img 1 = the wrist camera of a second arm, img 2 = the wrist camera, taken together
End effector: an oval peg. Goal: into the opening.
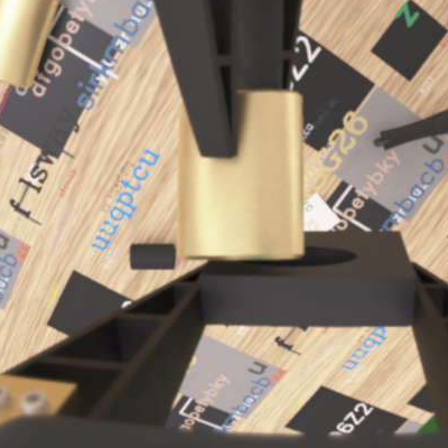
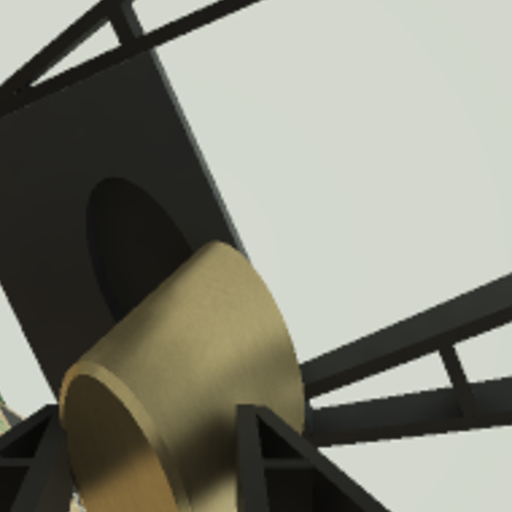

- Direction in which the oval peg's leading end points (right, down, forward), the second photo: [0.40, -0.35, 0.85]

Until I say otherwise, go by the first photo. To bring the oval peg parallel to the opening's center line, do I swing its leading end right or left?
Right

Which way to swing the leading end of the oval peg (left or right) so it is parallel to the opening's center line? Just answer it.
Right
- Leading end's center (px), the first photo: [239, 259]
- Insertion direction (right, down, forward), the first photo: [0.00, 0.95, 0.31]
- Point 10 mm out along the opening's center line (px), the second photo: [150, 300]
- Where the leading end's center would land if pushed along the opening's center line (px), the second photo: [249, 344]
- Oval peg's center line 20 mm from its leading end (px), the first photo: [238, 189]
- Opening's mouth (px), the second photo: [153, 287]
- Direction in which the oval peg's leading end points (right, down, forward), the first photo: [0.02, 1.00, -0.09]

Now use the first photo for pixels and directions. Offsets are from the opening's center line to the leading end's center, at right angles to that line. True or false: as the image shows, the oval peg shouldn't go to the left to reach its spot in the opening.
True

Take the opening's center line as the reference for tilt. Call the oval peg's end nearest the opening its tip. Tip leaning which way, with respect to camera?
Toward the camera.

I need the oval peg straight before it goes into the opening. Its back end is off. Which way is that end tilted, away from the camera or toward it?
Away from the camera.

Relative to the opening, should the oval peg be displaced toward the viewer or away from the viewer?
Away from the viewer

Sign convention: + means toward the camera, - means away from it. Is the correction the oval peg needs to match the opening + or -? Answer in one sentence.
The correction is -.

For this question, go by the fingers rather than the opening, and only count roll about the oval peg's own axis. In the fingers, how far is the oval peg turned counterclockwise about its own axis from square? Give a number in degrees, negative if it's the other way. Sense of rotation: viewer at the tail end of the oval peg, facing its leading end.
19

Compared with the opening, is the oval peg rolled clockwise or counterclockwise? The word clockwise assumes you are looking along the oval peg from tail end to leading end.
Clockwise

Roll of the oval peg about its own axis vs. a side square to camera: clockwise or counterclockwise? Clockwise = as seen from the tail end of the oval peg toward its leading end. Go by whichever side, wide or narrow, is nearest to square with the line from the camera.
Clockwise
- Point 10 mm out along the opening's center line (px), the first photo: [293, 224]
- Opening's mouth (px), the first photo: [293, 255]
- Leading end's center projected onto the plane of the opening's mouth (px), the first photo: [239, 269]
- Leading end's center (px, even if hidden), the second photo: [250, 349]
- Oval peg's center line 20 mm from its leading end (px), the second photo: [204, 404]
